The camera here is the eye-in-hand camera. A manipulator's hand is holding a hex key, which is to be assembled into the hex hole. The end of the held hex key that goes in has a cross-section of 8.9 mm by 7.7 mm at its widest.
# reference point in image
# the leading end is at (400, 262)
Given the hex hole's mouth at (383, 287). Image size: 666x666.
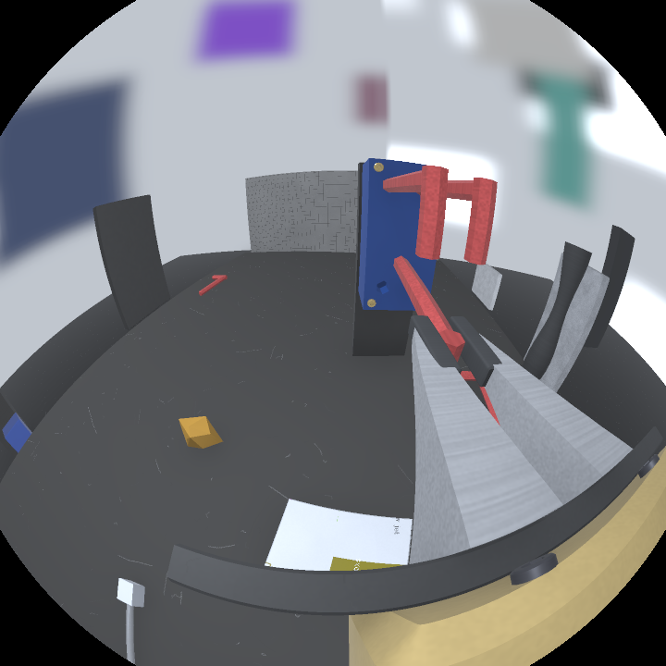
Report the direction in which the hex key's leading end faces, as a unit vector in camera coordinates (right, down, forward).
[0.04, -0.59, 0.81]
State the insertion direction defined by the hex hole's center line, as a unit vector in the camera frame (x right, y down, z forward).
[0.00, -0.54, 0.84]
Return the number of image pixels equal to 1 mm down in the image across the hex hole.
1.4
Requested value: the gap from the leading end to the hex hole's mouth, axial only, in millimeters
14 mm
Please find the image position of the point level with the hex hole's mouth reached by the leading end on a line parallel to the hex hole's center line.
(394, 256)
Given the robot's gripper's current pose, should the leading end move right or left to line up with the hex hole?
Left
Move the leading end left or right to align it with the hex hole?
Left
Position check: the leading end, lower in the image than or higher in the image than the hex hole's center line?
Higher
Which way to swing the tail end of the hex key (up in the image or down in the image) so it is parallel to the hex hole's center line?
Up
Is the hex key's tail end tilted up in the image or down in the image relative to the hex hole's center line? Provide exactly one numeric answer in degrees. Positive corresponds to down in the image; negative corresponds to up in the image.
4
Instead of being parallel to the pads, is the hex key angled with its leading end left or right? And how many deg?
Right, 2 deg
